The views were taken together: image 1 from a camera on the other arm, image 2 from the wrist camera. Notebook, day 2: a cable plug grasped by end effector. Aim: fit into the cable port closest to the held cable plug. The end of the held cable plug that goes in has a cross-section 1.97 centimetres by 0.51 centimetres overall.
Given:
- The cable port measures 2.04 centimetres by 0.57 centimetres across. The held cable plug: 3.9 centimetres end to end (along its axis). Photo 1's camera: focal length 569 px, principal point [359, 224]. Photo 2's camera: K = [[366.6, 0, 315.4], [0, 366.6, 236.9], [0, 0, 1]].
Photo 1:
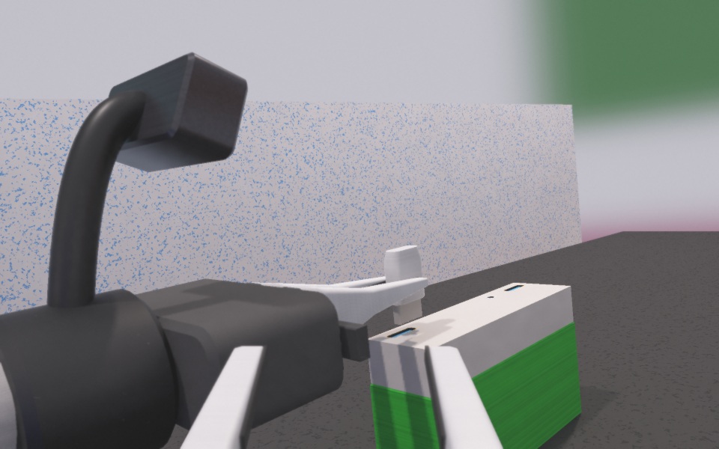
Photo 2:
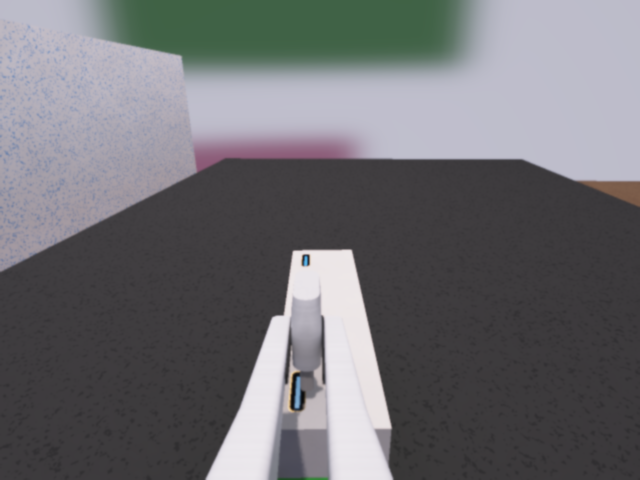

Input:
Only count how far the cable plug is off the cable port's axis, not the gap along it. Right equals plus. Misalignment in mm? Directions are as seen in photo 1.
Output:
4.4 mm

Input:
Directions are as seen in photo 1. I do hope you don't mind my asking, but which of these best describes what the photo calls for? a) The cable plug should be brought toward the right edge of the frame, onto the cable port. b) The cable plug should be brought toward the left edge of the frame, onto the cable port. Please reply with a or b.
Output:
b

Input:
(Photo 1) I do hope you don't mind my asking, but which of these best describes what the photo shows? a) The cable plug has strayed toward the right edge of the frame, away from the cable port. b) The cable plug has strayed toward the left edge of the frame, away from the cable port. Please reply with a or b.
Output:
a

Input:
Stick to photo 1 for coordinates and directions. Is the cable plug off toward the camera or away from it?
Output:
toward

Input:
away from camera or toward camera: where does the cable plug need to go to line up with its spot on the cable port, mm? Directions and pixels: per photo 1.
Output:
away from camera, 0.9 mm
